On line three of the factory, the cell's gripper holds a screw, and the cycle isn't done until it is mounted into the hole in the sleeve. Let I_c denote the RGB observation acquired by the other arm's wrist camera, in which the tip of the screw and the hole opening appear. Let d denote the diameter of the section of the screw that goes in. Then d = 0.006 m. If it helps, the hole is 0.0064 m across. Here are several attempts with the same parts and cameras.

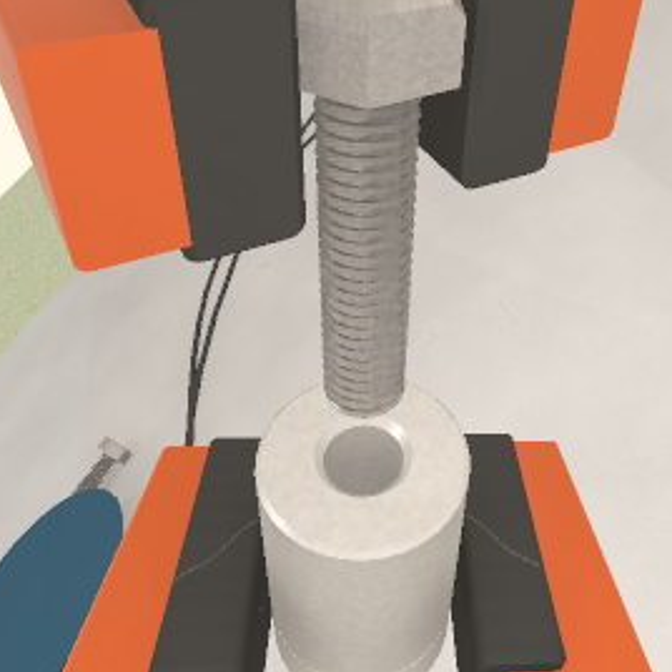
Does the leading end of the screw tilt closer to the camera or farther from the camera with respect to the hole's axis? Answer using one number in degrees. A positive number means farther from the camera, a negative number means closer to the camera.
0
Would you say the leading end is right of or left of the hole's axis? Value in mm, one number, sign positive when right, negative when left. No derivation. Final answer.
0.0
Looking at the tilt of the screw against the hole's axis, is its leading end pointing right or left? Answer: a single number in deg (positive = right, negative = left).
0
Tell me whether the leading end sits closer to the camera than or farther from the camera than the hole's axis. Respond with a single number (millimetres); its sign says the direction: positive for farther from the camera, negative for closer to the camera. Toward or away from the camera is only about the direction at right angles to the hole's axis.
0.0

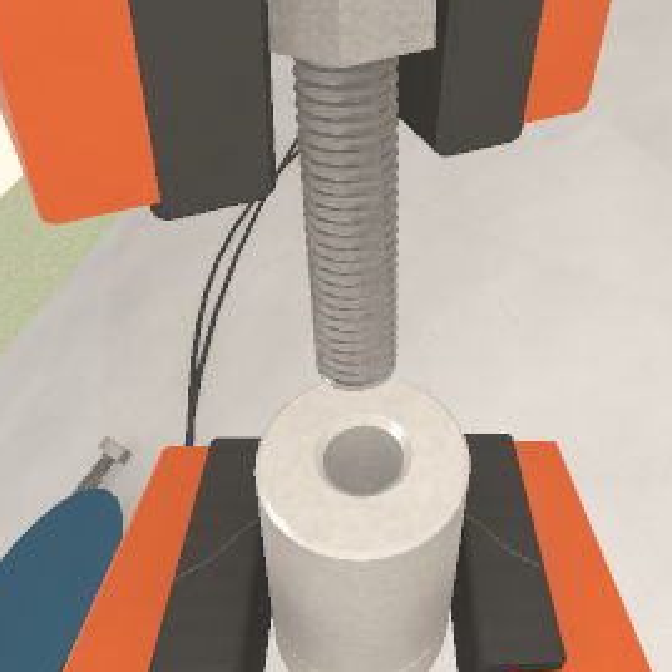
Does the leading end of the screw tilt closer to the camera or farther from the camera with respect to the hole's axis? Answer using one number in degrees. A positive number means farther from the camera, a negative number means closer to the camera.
-1
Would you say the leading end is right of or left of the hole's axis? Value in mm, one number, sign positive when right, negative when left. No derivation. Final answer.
-0.6
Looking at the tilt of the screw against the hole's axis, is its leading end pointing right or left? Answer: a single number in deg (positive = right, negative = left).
2
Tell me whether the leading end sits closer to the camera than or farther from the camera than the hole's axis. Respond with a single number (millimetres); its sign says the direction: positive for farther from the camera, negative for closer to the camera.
1.2

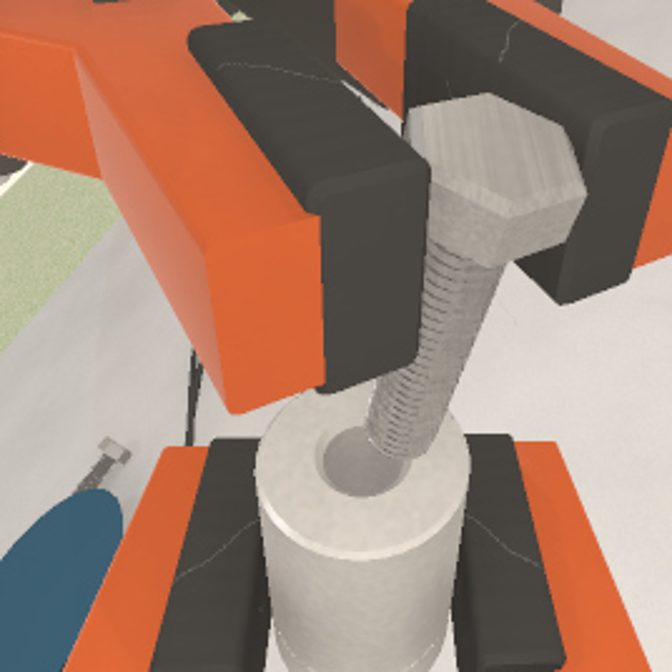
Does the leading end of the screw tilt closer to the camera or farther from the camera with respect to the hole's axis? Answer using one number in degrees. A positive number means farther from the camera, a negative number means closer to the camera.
8
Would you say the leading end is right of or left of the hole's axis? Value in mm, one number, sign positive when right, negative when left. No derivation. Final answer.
2.8
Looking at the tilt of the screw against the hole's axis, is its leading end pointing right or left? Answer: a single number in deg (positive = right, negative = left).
-8
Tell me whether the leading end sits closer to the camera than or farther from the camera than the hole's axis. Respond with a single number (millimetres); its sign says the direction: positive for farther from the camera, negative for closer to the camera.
1.9
